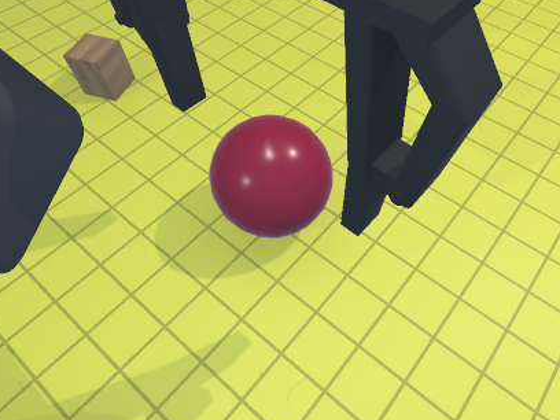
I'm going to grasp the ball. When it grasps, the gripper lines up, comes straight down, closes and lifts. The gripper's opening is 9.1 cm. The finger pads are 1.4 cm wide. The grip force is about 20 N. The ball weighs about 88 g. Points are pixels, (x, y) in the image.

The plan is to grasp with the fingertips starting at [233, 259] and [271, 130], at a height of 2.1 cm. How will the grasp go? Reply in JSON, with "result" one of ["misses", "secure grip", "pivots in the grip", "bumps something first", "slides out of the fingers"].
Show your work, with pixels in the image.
Way in: clear.
The fingers overlap it by 4.4 cm from their tips.
Width at the pads: 6.4 cm
Once gripped, the pads press on it about 10° from head-on.
Weight: about 88 g
Center of mass: [272, 177], 1.1 cm horizontally from the middle of where it's gripped
The pads can hold that.
Answer: {"result": "secure grip"}
